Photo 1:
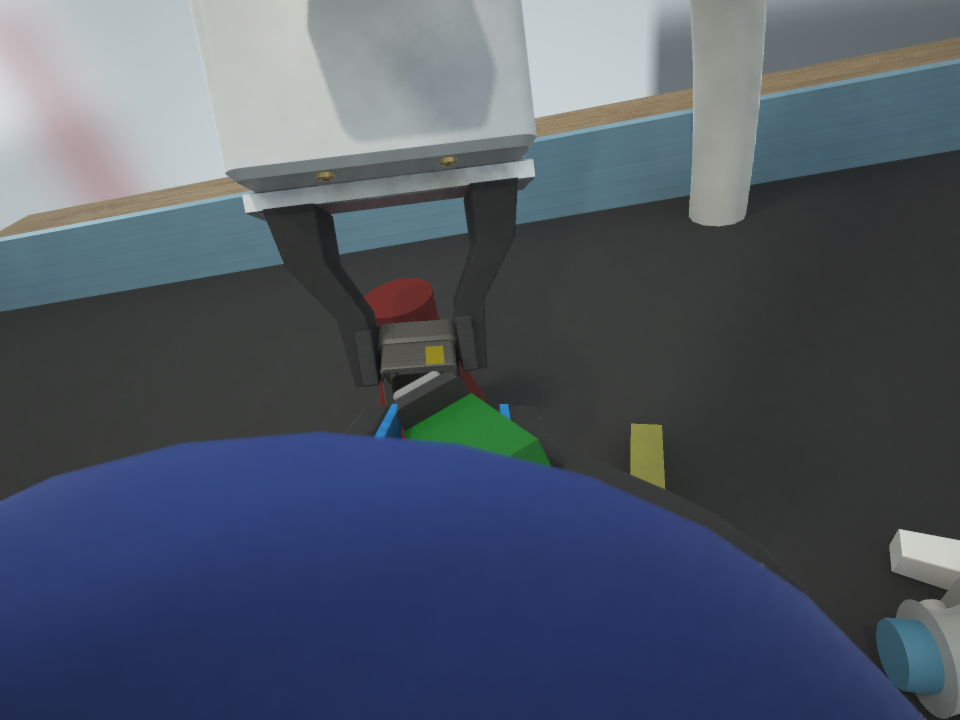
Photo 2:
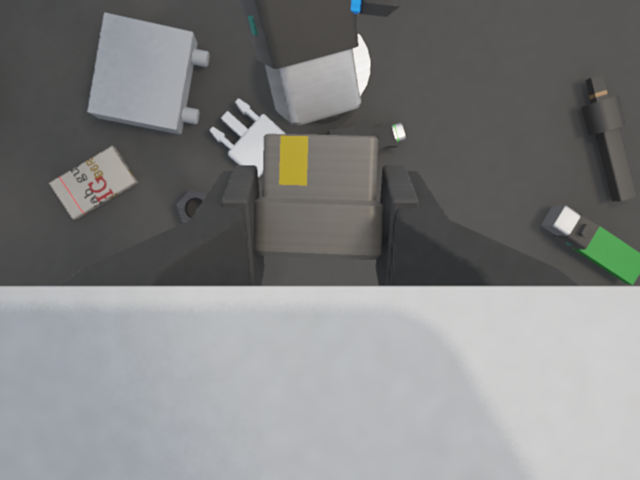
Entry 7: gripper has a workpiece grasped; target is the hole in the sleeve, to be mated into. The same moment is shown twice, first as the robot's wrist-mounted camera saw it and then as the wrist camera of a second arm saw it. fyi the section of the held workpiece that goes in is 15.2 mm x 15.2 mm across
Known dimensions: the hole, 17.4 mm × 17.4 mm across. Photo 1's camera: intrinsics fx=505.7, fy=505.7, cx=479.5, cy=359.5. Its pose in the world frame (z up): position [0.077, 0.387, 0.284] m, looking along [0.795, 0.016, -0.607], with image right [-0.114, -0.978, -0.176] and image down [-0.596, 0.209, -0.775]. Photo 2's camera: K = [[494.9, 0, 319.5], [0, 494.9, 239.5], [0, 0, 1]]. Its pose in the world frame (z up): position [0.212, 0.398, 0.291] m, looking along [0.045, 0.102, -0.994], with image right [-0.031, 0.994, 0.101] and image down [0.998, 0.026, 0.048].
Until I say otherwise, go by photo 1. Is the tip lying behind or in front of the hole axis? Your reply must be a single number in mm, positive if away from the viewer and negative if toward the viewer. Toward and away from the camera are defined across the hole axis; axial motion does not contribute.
-2.5

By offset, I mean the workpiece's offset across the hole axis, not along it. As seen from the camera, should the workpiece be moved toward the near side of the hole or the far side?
far

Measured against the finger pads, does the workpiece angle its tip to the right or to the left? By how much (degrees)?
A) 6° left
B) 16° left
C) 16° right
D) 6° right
B

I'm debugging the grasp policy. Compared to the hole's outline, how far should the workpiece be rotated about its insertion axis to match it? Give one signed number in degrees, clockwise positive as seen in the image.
20°

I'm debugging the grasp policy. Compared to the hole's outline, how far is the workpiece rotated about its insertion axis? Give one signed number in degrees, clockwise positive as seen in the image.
-20°

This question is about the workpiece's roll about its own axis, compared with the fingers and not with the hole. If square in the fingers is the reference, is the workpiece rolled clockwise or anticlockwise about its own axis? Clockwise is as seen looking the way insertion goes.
anticlockwise

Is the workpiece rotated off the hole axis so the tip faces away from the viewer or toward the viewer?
away

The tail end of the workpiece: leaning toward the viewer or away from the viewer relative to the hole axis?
toward

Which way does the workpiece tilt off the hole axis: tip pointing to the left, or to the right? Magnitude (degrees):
10° left

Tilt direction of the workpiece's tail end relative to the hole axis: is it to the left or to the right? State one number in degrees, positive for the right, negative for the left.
10

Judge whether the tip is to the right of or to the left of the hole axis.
right

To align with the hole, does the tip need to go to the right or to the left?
left
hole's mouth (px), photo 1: (421, 395)
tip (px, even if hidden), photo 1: (425, 402)
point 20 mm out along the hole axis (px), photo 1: (422, 441)
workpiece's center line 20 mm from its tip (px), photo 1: (439, 418)
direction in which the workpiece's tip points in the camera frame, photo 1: [-0.28, -0.12, 0.95]
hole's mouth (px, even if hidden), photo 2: (323, 142)
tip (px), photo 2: (317, 109)
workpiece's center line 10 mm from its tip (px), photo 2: (307, 60)
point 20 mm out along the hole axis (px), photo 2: (326, 47)
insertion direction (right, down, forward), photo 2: [-0.03, 1.00, 0.07]
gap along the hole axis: 6.5 mm
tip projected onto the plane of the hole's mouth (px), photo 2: (316, 140)
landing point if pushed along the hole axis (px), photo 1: (425, 389)

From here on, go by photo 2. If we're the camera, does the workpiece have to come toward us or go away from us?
away from us

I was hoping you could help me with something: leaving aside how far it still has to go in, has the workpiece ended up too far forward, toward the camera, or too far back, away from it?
forward

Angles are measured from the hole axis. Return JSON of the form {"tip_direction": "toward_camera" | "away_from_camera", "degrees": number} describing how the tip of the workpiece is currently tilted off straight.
{"tip_direction": "away_from_camera", "degrees": 27}

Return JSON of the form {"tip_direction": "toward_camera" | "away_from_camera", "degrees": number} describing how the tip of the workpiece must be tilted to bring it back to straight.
{"tip_direction": "toward_camera", "degrees": 27}
